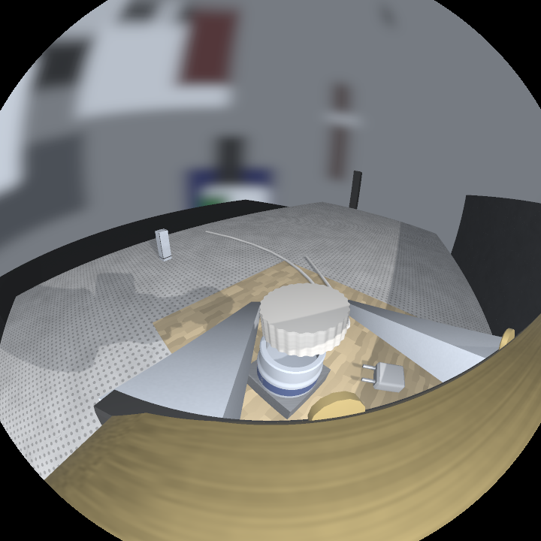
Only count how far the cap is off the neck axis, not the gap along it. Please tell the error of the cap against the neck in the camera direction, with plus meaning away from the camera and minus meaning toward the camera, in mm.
-3 mm
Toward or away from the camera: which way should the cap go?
Away from the camera
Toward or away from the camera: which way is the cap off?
Toward the camera
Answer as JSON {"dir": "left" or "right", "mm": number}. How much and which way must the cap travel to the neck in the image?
{"dir": "left", "mm": 5}
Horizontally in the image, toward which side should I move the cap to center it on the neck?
The left.
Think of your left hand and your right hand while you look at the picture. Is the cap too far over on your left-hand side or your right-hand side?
It's too far over on the right-hand side.
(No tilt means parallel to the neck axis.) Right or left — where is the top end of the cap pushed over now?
It is pushed over to the left.
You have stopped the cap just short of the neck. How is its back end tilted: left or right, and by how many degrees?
Left, 9°
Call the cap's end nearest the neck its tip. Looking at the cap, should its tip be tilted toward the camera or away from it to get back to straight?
away
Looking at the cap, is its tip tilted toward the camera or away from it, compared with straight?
toward
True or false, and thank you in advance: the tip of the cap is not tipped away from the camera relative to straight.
True
